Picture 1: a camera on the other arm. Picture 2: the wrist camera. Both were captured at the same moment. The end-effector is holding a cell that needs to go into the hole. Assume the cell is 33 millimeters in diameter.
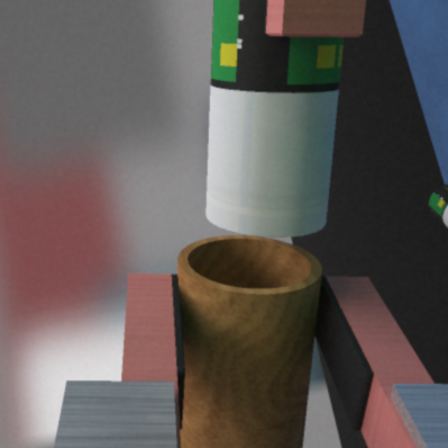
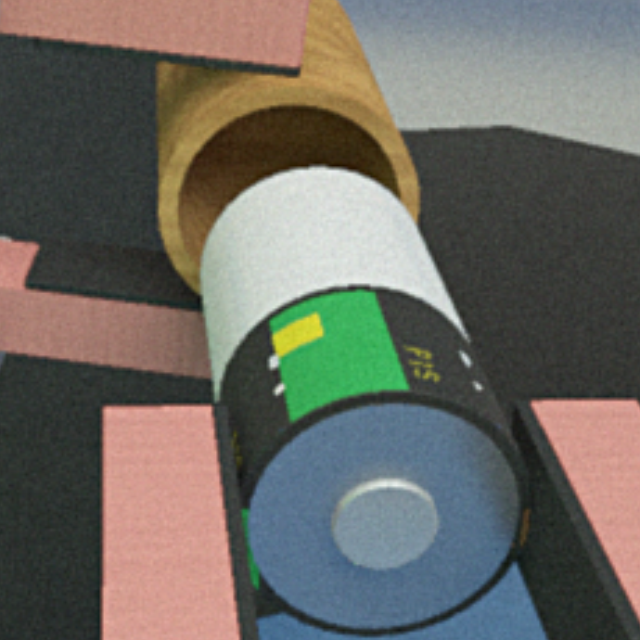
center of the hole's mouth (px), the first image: (248, 261)
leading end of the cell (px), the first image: (264, 218)
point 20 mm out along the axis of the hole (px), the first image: (252, 193)
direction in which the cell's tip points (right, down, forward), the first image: [-0.01, 0.96, 0.28]
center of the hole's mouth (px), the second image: (288, 209)
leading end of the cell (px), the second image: (311, 270)
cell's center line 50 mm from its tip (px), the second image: (367, 463)
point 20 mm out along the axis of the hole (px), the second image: (301, 267)
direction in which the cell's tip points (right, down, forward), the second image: [-0.03, -0.42, 0.91]
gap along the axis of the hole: 11.9 mm
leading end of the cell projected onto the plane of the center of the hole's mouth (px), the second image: (303, 236)
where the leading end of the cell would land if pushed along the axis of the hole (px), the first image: (262, 257)
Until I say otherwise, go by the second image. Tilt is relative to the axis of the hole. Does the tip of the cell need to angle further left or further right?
Further right
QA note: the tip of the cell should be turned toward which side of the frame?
Right
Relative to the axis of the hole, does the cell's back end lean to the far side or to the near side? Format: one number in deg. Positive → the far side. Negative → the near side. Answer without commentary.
0.4
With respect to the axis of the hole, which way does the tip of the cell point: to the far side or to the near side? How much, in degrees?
near side, 0.4°
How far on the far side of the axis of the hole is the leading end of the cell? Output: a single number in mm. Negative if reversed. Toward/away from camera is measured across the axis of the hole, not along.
5.1
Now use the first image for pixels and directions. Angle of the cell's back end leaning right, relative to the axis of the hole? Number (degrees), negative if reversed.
-0.4
